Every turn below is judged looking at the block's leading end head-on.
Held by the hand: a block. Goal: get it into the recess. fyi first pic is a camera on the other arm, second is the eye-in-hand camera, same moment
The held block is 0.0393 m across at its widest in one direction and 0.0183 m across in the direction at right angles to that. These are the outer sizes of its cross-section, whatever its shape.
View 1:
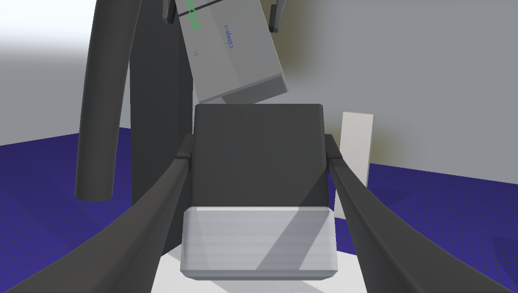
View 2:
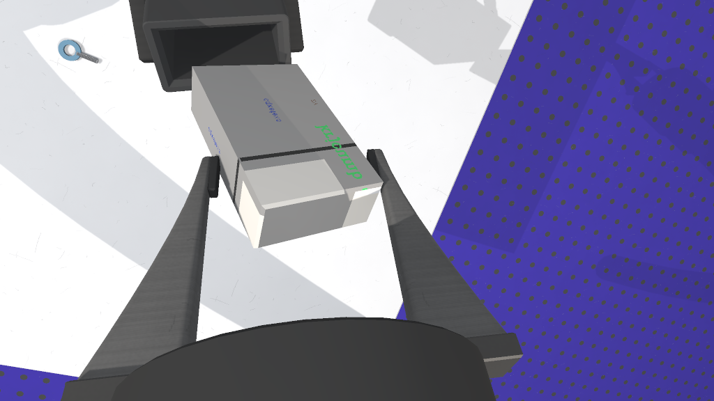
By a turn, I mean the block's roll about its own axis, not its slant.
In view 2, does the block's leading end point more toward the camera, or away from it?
away
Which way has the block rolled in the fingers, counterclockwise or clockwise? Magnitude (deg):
counterclockwise, 13°
